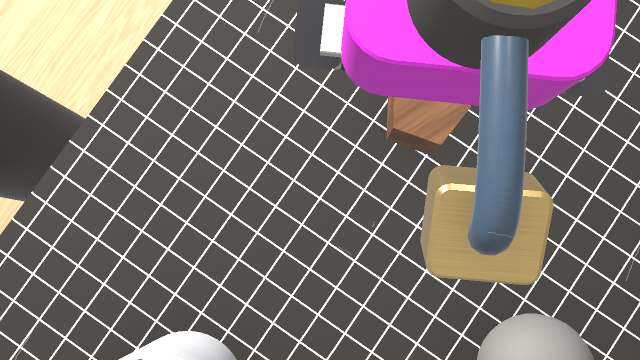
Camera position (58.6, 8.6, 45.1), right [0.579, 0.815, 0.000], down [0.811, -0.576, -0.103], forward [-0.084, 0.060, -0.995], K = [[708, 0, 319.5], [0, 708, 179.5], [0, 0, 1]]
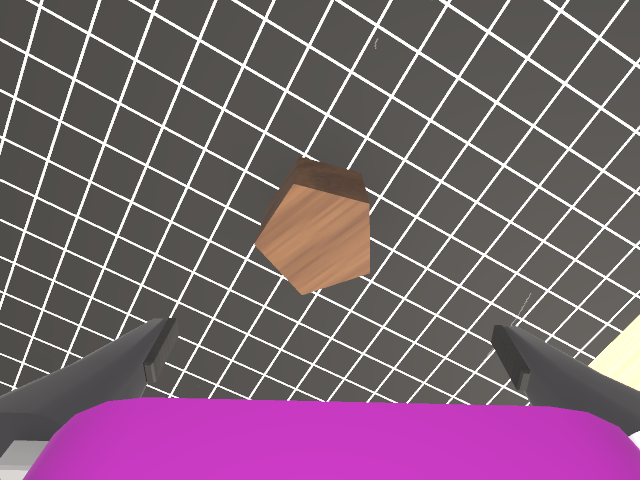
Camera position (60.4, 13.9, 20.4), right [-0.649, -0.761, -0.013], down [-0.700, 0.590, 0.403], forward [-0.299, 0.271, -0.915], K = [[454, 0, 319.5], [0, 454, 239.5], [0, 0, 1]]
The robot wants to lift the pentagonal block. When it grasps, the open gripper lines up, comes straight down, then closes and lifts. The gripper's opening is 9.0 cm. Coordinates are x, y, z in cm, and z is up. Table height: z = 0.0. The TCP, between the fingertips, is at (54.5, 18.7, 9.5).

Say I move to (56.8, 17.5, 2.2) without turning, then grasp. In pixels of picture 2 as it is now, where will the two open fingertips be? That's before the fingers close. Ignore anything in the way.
(207, 171) and (425, 175)

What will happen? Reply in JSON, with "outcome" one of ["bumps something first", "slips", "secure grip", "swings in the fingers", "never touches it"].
{"outcome": "slips"}

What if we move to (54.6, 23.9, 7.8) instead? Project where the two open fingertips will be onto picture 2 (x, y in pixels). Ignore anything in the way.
(89, 374) and (344, 379)

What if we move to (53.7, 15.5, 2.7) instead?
(293, 200) and (511, 204)

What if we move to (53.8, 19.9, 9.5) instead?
(165, 363) and (466, 369)

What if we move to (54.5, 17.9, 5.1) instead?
(228, 246) and (470, 251)

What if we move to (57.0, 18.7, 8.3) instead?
(126, 247) and (431, 253)

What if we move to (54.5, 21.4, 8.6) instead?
(128, 356) and (407, 362)

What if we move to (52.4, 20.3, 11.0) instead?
(176, 434) and (496, 441)

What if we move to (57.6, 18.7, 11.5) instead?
(48, 286) and (445, 295)
